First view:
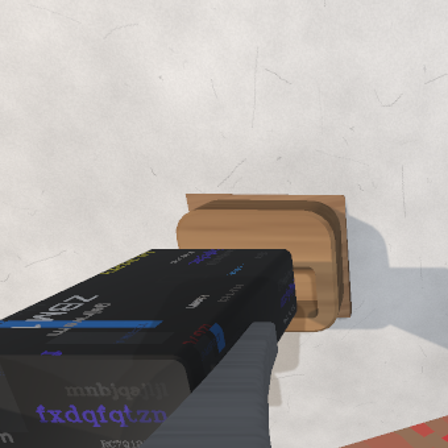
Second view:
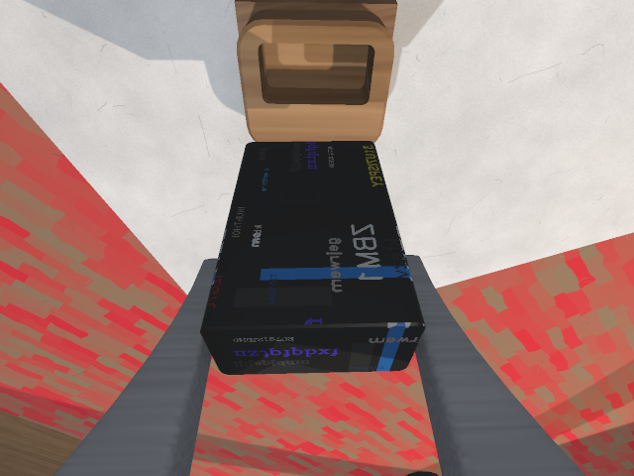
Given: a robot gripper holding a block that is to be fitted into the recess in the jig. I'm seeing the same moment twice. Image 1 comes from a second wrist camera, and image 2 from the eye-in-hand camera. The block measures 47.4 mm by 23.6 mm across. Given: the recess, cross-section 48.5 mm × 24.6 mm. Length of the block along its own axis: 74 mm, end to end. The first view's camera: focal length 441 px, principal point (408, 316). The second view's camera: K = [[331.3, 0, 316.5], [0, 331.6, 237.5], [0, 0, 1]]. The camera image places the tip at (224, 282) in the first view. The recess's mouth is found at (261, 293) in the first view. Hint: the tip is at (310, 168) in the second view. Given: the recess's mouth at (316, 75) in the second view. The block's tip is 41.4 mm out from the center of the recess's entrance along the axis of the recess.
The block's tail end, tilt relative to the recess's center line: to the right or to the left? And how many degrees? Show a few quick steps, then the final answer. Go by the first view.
Tip at (224, 282)
50 mm back along its center line: (142, 351)
If it were straight, that would be at (149, 358)
The difference has a component of 5.1 px to the left
At about 4.34 px/mm, that's 5.1 / 4.34 = 1.2 mm
Its tail end leans asin(1.2 / 50) = 1° that way, so its tip points to the right
Answer: left, 1°

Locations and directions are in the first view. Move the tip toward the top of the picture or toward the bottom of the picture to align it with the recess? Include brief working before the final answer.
Tip at (224, 282), recess at (261, 293)
Gap along the axis ≈ 41.4 mm
Pushed straight in, it lands at (259, 247)
Its miss has a component of 45.6 px toward the top of the picture
Scale that way ≈ 2.22 px/mm
Offset = 45.6 / 2.22 = 20.5 mm
Answer: down

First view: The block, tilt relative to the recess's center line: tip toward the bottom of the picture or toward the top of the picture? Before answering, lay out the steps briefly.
Tip at (224, 282)
50 mm back along its center line: (142, 351)
If it were straight, that would be at (149, 358)
The difference has a component of 7.2 px toward the top of the picture
At about 3.87 px/mm, that's 7.2 / 3.87 = 1.9 mm
Its tail end leans asin(1.9 / 50) = 2° that way, so its tip points toward the bottom of the picture
Answer: down
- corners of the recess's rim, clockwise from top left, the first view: (200, 266), (314, 266), (318, 318), (210, 318)
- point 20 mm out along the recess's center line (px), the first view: (247, 311)
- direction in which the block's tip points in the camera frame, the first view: [0.00, -0.39, 0.92]
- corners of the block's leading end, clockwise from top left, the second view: (245, 142), (374, 141), (367, 190), (254, 192)
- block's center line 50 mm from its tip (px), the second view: (312, 269)
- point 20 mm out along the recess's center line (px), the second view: (315, 93)
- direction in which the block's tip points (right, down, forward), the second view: [-0.02, -0.72, 0.70]
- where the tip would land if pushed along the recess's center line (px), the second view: (311, 121)

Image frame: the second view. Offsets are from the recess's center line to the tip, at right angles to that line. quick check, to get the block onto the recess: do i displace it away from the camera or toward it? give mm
toward the camera, 20.6 mm

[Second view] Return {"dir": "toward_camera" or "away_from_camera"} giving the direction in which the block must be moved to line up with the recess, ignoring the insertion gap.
{"dir": "toward_camera"}

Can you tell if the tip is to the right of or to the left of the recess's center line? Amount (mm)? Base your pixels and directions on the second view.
left, 1.5 mm

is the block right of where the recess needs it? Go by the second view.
no
